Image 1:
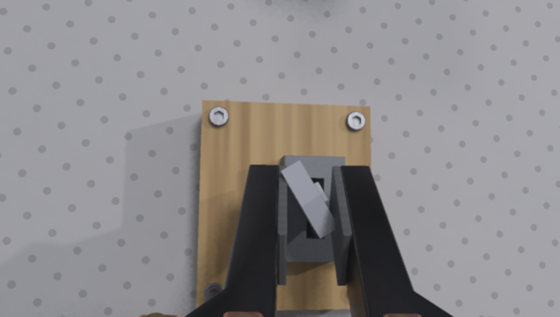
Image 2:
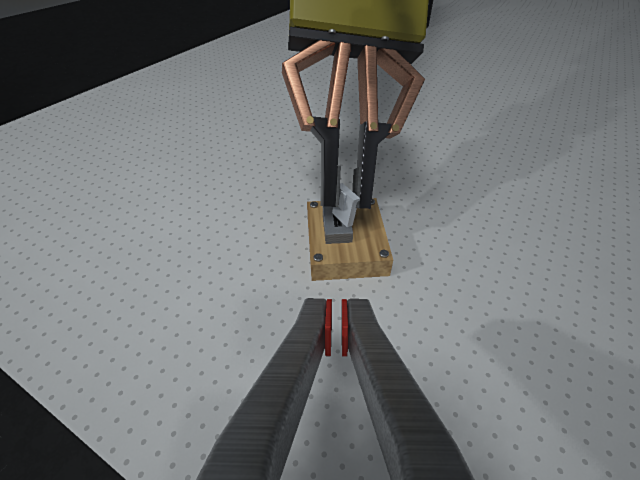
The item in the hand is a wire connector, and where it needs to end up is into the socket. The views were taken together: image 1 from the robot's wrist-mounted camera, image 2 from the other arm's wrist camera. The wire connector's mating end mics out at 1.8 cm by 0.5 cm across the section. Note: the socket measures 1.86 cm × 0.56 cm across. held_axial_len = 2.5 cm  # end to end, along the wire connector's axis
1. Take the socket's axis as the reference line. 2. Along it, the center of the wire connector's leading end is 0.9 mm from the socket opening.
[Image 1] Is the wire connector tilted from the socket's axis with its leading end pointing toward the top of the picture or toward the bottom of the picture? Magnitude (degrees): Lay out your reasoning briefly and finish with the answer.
Leading end at (305, 198)
20 mm back along its center line: (308, 198)
If it were straight, that would be at (319, 195)
The difference has a component of 3.4 px toward the bottom of the picture
At about 3.85 px/mm, that's 3.4 / 3.85 = 0.9 mm
Its rear end leans asin(0.9 / 20) = 3° that way, so its leading end points toward the top of the picture
Final answer: up, 3 degrees
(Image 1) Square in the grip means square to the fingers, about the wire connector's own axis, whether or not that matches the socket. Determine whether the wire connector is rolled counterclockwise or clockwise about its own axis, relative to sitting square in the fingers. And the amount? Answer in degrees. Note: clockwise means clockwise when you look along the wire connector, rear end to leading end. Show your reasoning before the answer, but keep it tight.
Across its leading end, its midline runs from (290, 172) to (320, 224)
Square in the fingers, that would run from (305, 168) to (305, 228)
So it's rolled about 31° counterclockwise
Final answer: counterclockwise, 31 degrees
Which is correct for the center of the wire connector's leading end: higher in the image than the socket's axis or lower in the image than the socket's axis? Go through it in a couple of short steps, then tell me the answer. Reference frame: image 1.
Leading end at (305, 198), socket at (315, 208)
Gap along the axis ≈ 0.9 mm
Pushed straight in, it lands at (304, 198)
Its miss has a component of 9.7 px toward the top of the picture
Scale that way ≈ 3.29 px/mm
Offset = 9.7 / 3.29 = 2.9 mm
Final answer: higher
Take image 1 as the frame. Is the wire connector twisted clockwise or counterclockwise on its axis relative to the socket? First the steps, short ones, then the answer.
Across its leading end, its midline runs from (290, 172) to (320, 224)
Matched to the socket, that would run from (305, 168) to (305, 228)
So it's rolled about 31° counterclockwise
Final answer: counterclockwise
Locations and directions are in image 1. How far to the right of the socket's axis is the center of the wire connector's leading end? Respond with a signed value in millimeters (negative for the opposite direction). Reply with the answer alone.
-3.3
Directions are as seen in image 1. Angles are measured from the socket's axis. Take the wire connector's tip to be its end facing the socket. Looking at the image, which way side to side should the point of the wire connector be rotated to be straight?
Left
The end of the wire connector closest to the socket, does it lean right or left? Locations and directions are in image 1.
It leans right.
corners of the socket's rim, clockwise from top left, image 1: (306, 177), (324, 177), (324, 238), (306, 238)
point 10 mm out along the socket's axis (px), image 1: (322, 207)
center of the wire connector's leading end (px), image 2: (342, 219)
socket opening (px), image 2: (337, 217)
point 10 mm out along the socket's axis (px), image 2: (337, 207)
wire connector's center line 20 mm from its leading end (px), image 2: (346, 196)
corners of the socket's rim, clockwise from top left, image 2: (332, 209), (339, 209), (342, 226), (334, 226)
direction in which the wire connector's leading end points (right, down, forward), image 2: [-0.13, 0.73, 0.67]
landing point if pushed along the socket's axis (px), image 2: (342, 220)
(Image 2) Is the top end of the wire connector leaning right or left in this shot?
Right.
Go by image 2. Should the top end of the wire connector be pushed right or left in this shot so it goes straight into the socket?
Left.
